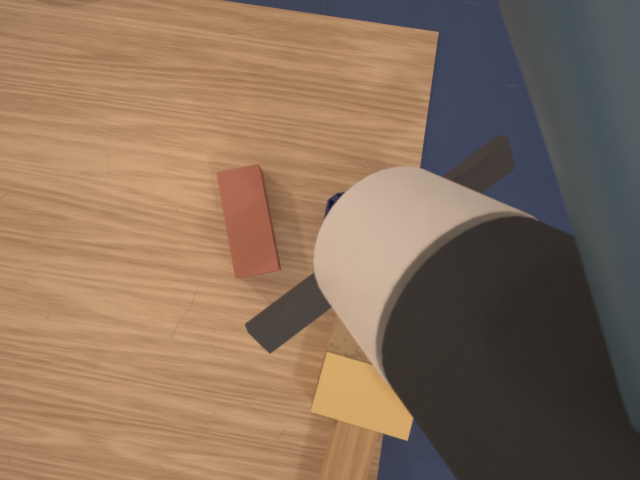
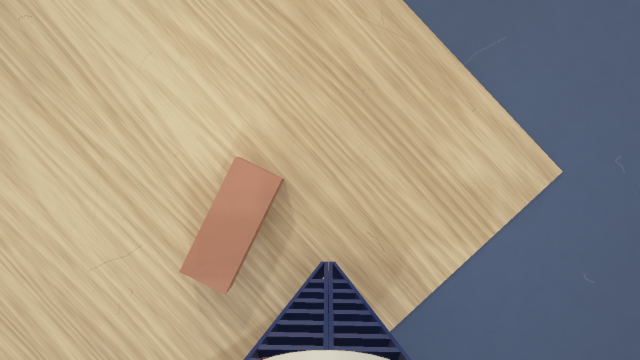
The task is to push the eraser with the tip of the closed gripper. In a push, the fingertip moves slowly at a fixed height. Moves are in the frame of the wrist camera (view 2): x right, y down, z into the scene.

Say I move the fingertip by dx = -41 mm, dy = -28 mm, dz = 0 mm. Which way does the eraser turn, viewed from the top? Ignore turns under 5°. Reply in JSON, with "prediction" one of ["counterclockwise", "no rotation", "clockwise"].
{"prediction": "counterclockwise"}

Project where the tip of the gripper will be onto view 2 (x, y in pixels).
[227, 199]

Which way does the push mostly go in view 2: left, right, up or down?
left
